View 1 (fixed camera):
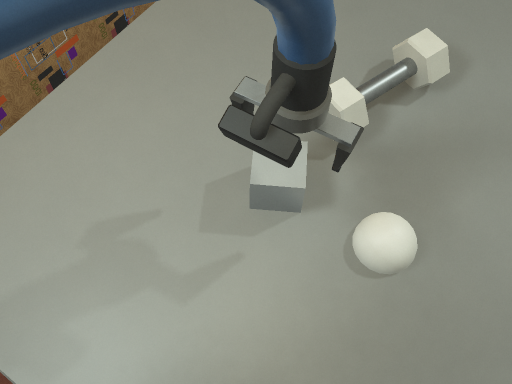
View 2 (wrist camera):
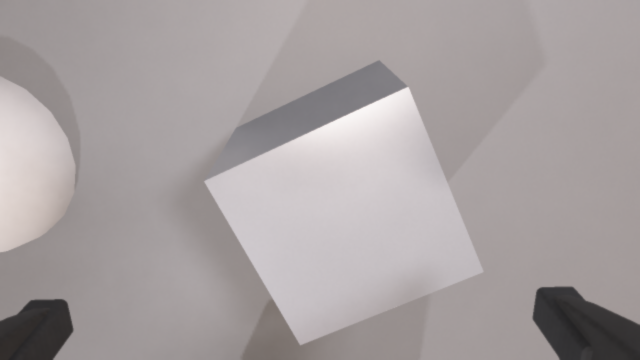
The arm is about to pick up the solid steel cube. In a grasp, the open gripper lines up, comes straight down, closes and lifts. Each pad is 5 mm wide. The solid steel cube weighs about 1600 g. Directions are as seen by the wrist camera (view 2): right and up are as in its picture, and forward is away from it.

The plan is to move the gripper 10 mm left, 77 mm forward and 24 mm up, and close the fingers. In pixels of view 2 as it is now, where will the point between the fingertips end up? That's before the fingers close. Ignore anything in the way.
(283, 186)

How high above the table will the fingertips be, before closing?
20 mm

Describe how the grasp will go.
A finger hits the solid steel cube on the way in.
